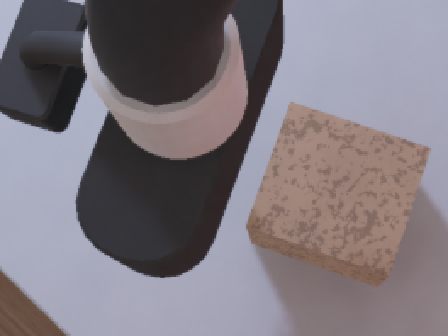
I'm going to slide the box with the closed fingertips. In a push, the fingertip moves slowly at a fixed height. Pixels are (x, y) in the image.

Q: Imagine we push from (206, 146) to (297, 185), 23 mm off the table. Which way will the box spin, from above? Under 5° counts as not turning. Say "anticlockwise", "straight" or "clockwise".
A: straight
